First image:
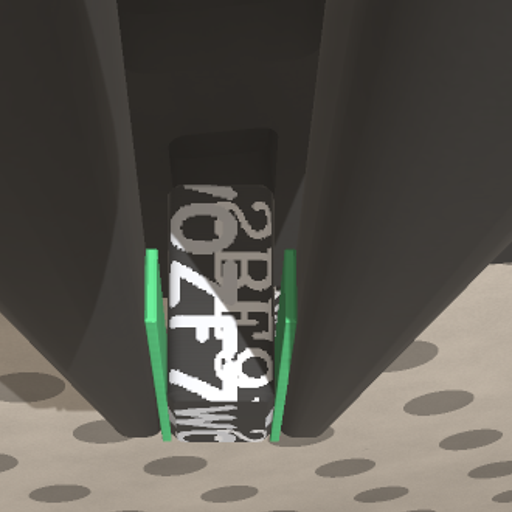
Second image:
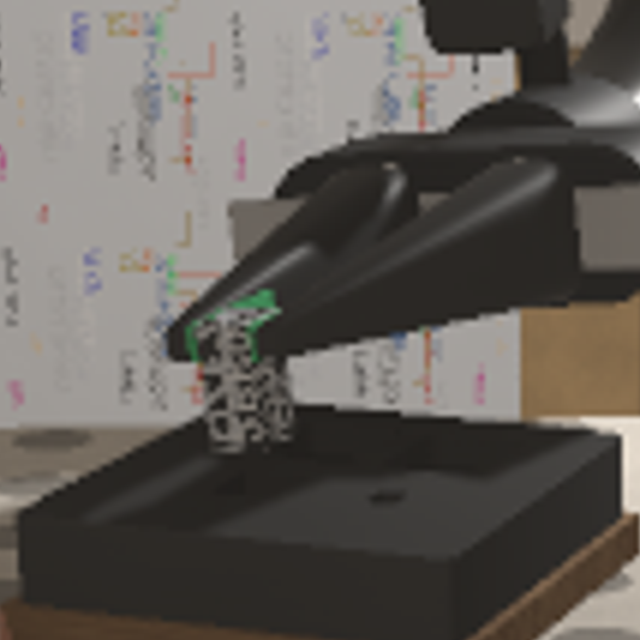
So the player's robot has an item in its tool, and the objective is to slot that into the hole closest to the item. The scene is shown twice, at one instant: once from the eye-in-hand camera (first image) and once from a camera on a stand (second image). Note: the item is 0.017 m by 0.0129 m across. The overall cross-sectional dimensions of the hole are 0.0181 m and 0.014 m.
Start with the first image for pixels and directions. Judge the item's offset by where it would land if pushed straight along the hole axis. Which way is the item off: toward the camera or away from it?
Toward the camera, 3 mm.
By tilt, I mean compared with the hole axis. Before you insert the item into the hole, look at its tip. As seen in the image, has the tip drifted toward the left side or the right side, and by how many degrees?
The right side, 6 degrees
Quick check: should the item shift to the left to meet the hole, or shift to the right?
It should shift to the right.
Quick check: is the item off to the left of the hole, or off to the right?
It's off to the left.
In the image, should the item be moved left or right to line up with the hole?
Right
